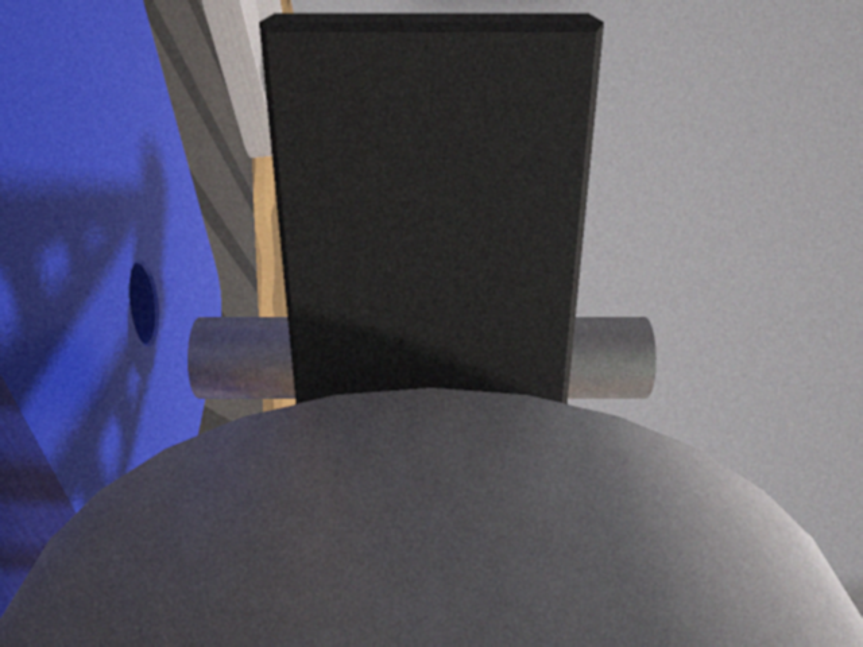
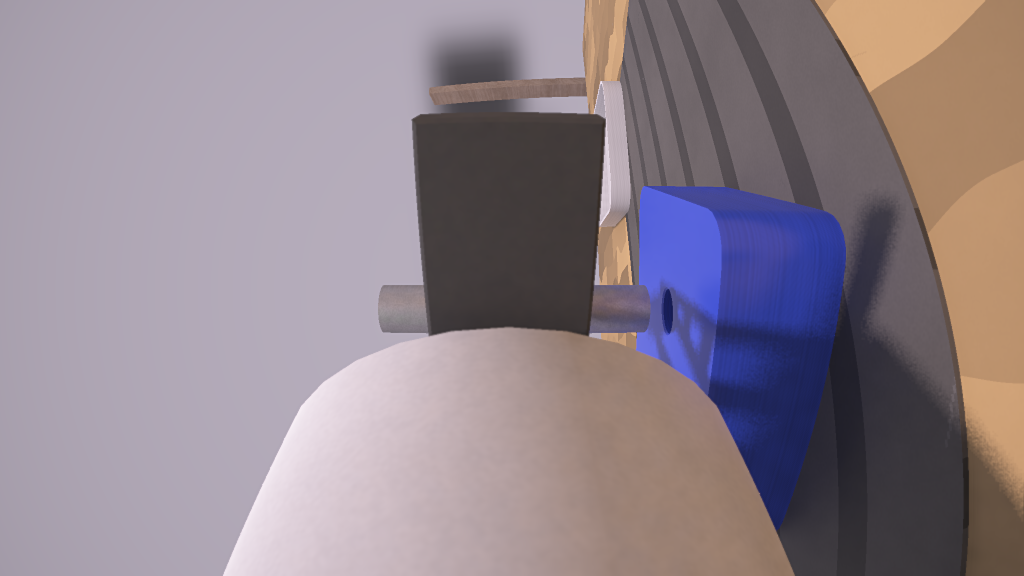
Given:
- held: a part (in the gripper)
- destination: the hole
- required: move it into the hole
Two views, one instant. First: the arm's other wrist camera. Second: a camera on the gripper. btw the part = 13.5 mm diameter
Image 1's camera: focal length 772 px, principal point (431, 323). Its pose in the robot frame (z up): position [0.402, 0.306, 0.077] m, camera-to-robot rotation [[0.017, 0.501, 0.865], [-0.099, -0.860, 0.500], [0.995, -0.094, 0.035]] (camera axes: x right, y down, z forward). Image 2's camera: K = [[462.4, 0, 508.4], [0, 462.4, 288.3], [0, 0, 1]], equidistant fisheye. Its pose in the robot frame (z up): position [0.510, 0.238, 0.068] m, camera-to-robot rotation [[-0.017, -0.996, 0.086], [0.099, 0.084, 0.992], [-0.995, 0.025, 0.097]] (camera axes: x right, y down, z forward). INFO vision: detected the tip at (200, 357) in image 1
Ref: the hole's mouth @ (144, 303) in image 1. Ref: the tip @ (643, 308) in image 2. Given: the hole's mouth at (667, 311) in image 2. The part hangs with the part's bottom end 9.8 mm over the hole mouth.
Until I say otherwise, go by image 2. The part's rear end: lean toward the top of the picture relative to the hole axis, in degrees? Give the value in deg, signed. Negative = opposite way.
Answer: 1

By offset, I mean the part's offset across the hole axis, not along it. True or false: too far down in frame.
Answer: False

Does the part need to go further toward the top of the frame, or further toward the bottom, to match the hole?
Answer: Further toward the bottom

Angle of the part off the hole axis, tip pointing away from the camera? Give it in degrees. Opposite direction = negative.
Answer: 6

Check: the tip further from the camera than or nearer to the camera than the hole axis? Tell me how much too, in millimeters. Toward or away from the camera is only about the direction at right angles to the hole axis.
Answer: 11 mm nearer

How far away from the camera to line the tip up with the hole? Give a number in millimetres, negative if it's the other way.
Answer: 11
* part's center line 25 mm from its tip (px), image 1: (351, 357)
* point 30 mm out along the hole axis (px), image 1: (320, 287)
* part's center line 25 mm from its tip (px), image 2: (556, 309)
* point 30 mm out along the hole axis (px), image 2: (571, 313)
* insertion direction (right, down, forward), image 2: [0.99, -0.02, -0.10]
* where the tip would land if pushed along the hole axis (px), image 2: (676, 307)
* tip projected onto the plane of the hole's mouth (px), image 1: (140, 363)

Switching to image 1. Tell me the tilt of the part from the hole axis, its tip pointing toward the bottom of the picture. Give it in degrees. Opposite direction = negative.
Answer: -5

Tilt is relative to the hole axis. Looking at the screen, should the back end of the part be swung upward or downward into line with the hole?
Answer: upward
